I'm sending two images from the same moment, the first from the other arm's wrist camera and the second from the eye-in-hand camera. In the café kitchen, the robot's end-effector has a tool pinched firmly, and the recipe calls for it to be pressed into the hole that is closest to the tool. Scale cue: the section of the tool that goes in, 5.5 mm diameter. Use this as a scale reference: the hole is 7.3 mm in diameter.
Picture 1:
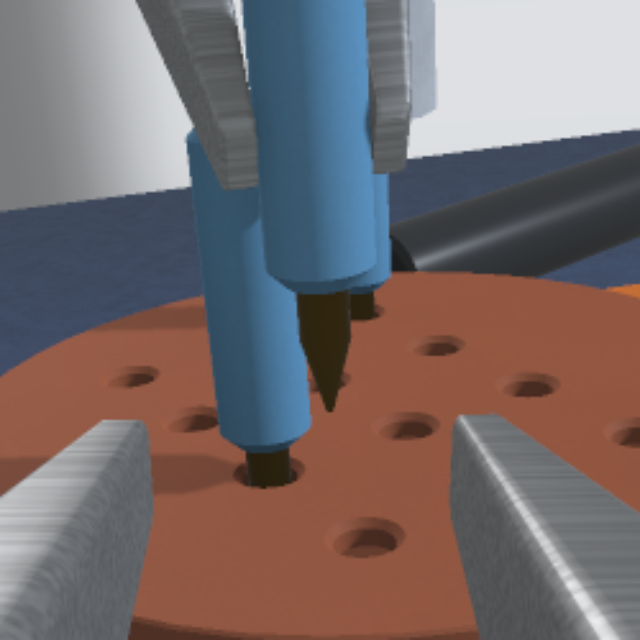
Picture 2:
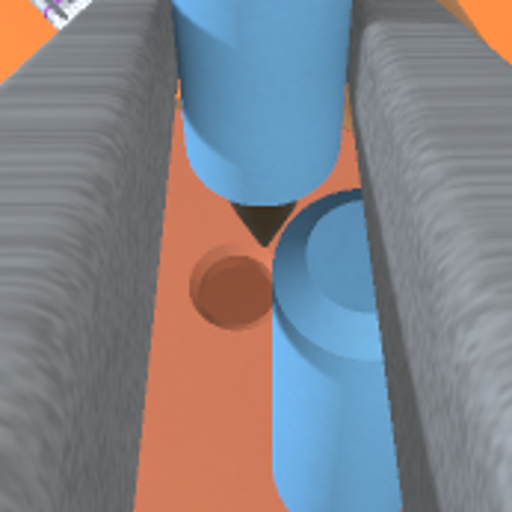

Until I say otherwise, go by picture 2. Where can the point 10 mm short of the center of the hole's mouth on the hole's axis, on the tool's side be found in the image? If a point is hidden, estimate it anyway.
[235, 235]

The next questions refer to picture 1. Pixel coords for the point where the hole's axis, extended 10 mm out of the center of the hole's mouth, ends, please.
[360, 457]

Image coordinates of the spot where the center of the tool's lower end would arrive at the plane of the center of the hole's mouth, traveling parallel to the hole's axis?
[337, 526]

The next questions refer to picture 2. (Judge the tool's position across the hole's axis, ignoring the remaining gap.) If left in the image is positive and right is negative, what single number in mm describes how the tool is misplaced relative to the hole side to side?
-2.5 mm

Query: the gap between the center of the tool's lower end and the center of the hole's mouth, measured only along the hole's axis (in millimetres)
14.5 mm

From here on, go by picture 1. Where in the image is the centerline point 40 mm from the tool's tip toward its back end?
[304, 16]

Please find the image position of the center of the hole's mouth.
[364, 536]

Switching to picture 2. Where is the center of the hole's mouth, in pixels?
[237, 285]

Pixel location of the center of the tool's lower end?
[264, 243]

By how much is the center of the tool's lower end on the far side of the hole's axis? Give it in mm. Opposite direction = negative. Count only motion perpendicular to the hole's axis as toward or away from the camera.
-3.3

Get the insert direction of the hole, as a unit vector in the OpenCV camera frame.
[0.02, 0.58, 0.82]

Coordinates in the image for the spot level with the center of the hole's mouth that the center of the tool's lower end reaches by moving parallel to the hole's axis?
[265, 316]

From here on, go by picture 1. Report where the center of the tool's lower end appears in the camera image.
[330, 410]
